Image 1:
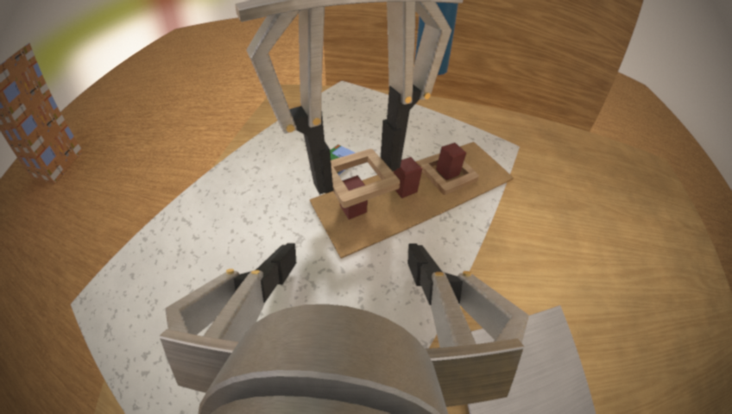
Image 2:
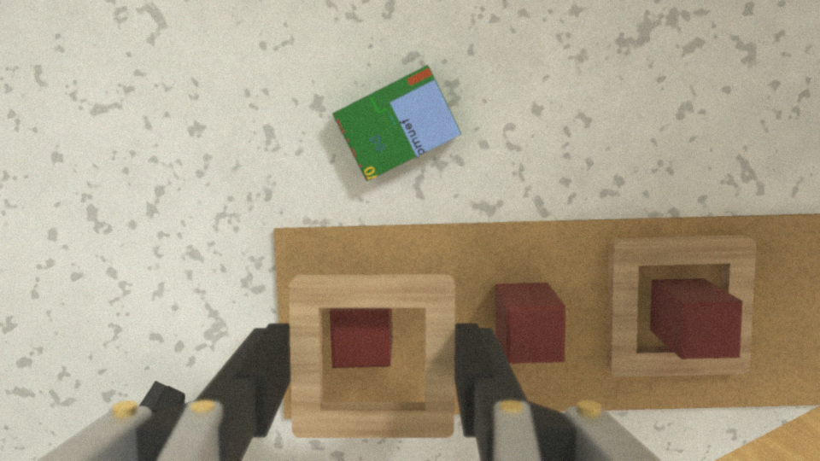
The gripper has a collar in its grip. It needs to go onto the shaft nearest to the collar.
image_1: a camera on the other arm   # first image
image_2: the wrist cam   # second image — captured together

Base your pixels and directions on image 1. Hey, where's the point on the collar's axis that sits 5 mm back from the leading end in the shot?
x=358, y=173
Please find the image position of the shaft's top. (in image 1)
x=352, y=184
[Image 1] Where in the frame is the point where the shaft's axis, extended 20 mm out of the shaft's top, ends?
x=352, y=164
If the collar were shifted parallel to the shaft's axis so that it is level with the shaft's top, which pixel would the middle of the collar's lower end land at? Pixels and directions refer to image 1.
x=358, y=184
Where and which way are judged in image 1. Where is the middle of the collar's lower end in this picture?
x=358, y=178
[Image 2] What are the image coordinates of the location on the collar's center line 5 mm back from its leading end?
x=372, y=358
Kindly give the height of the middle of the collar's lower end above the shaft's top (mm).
5.5 mm
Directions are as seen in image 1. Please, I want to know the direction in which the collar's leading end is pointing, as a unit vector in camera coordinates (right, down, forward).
[0.00, 0.67, 0.74]
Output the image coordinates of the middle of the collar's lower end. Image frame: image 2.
x=373, y=352
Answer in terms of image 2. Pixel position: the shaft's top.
x=359, y=340
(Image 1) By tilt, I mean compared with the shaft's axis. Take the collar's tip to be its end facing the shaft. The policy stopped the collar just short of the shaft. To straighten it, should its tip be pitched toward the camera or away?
Its tip should be pitched away from the camera.
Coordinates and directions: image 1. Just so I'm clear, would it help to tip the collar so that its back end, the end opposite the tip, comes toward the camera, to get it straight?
Yes
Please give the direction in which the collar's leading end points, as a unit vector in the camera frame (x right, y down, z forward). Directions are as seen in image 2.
[0.00, -0.13, 0.99]
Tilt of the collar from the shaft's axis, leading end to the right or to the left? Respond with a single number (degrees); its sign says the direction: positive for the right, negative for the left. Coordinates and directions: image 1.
1
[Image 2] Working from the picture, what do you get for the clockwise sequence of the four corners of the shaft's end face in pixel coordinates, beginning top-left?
x=332, y=316, x=385, y=314, x=386, y=364, x=335, y=366
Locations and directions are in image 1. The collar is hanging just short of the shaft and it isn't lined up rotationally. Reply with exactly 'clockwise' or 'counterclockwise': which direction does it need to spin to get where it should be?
counterclockwise
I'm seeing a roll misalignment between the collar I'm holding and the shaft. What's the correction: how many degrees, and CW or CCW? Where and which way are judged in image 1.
2° CCW
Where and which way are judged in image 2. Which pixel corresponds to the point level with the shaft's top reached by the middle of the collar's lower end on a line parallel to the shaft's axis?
x=374, y=346
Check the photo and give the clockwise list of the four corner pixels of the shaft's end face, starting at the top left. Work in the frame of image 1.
x=339, y=181, x=357, y=175, x=366, y=187, x=348, y=194
